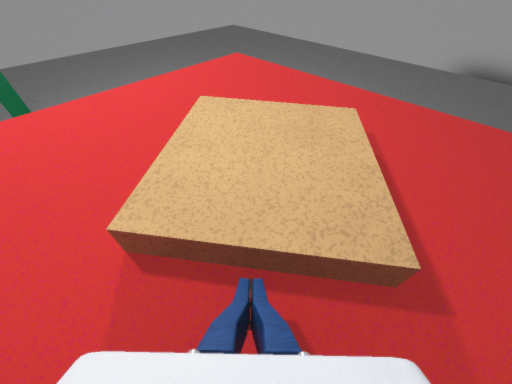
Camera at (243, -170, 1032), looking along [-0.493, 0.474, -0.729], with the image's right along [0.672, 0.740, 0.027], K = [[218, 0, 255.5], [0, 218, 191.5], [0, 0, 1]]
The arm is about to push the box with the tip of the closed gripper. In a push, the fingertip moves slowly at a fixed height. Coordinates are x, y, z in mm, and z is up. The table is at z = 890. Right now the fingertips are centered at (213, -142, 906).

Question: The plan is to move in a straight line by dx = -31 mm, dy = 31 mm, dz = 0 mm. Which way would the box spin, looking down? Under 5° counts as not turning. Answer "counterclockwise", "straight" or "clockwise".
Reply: straight

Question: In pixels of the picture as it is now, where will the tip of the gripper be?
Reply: (255, 226)
